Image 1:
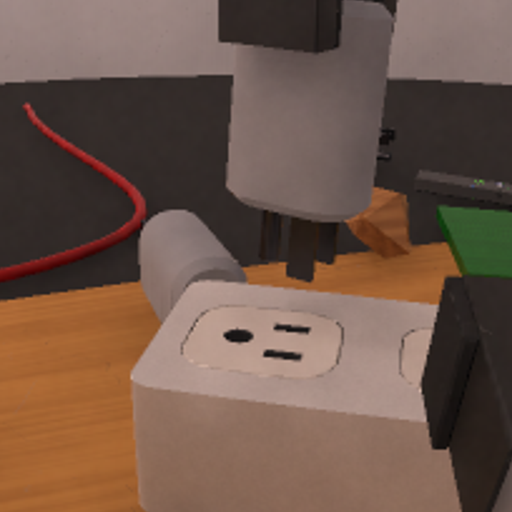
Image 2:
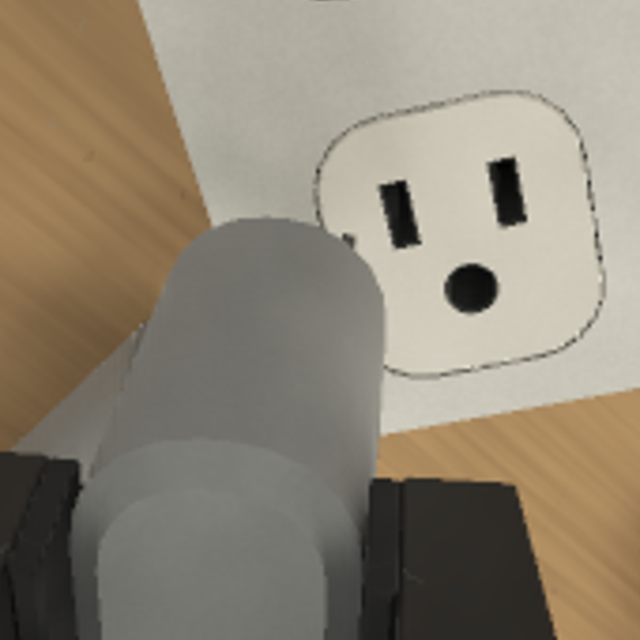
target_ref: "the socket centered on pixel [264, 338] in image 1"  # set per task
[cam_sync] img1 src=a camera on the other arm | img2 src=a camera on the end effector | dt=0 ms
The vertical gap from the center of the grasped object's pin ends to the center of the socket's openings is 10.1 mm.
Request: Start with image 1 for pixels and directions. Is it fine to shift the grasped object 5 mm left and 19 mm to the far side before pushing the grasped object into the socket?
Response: Not yet. That move goes the wrong way. Swing the grasped object's rear end 2° left, pivoting on its tip. Turn it 17° counterclockwise, as seen from its rear end. Move the grasped object 5 mm left and 19 mm to the near side. Then guide it straight in.
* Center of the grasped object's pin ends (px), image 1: [290, 265]
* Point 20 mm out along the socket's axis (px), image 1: [268, 254]
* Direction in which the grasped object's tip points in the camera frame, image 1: [-0.08, 0.88, 0.47]
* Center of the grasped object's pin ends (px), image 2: [291, 298]
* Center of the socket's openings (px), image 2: [461, 244]
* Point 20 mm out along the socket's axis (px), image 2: [463, 325]
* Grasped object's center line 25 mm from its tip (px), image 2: [266, 405]
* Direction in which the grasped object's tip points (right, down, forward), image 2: [0.04, -0.60, 0.80]
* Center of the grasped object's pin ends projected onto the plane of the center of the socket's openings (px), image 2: [298, 259]
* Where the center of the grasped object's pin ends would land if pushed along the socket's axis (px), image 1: [288, 303]
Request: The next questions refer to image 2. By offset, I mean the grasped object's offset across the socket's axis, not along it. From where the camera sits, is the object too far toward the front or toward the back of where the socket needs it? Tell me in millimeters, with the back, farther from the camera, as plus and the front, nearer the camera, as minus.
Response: +4 mm
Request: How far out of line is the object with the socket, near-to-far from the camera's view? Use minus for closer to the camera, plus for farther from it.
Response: +4 mm
